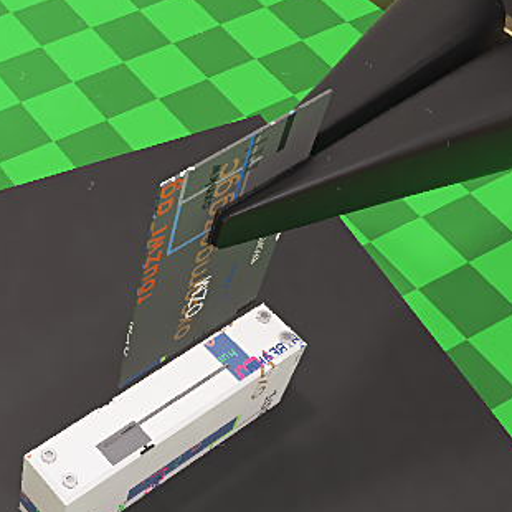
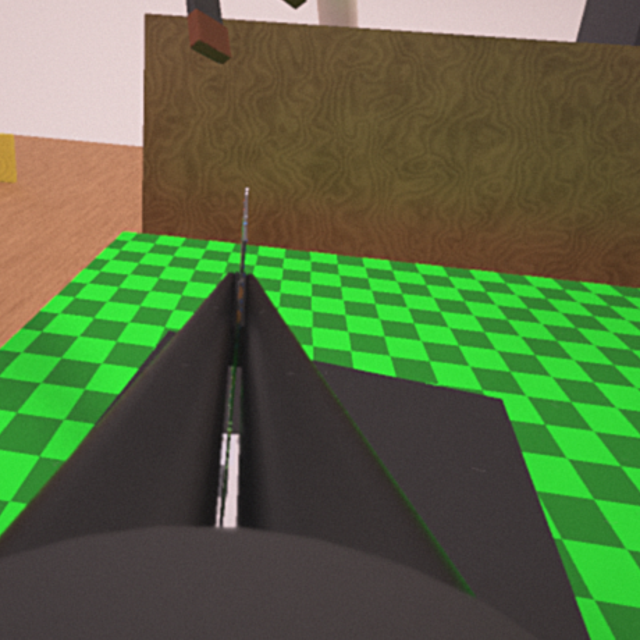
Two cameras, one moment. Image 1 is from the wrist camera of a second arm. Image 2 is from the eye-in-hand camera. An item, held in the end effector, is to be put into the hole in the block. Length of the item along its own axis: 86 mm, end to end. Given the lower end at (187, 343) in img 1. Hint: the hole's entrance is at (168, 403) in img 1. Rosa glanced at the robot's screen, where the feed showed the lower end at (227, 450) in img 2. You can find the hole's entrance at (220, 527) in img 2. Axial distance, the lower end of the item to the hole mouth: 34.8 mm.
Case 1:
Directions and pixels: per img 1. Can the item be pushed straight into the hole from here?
Yes. It's lined up and straight, so push it straight in.
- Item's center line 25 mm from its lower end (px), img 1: (202, 293)
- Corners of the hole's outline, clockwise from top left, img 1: (104, 443), (225, 363), (229, 366), (107, 446)
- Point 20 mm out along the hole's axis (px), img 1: (178, 370)
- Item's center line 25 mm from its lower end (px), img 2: (231, 387)
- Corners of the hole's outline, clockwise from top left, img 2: (222, 470), (226, 471), (219, 600), (214, 600)
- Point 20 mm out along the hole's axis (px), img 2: (224, 483)
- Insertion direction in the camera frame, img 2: [-0.07, 0.95, 0.31]
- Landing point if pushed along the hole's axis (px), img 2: (220, 527)
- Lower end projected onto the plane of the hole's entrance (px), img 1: (168, 403)
